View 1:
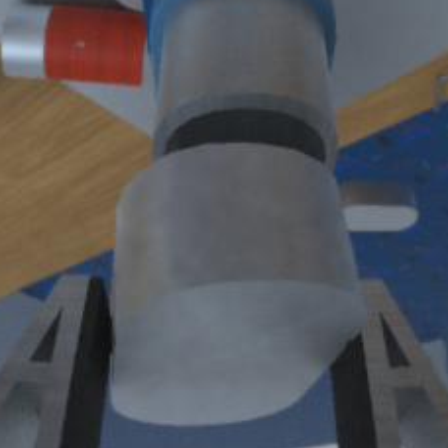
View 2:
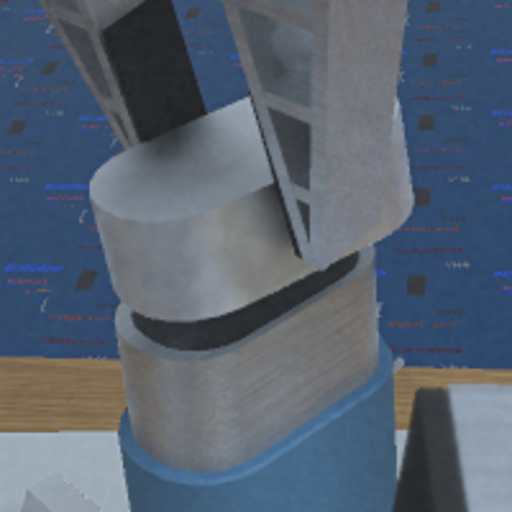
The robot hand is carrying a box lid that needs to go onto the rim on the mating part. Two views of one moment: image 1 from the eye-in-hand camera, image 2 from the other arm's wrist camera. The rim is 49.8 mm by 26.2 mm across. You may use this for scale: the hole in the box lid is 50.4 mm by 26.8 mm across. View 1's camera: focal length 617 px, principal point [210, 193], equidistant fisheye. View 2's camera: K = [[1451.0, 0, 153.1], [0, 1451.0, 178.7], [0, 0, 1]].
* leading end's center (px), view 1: [213, 259]
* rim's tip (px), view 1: [242, 202]
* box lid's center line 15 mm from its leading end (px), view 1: [221, 351]
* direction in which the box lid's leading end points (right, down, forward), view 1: [-0.07, -0.80, 0.59]
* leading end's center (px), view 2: [264, 240]
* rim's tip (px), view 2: [247, 281]
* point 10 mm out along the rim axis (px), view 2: [242, 232]
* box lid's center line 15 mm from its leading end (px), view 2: [248, 161]
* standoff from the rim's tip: 10 mm
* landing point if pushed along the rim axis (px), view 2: [268, 288]
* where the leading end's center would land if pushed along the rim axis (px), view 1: [214, 204]
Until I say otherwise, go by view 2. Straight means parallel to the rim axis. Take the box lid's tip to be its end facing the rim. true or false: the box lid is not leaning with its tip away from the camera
true
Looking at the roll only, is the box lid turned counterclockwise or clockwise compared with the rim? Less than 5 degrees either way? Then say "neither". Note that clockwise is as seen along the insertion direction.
clockwise
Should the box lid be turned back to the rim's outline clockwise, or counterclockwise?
counterclockwise
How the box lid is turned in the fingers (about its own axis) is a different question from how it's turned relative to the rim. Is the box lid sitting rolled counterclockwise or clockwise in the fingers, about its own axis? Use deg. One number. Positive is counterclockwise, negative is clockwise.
-9.9
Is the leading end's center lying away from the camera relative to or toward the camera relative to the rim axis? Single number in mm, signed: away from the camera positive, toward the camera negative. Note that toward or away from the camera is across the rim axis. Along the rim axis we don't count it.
-3
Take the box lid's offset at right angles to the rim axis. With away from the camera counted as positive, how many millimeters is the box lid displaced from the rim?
-3 mm
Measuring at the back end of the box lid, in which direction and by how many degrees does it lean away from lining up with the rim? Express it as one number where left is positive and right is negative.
+5.5°
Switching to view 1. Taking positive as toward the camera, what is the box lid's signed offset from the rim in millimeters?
-1 mm
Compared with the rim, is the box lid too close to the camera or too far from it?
Too far
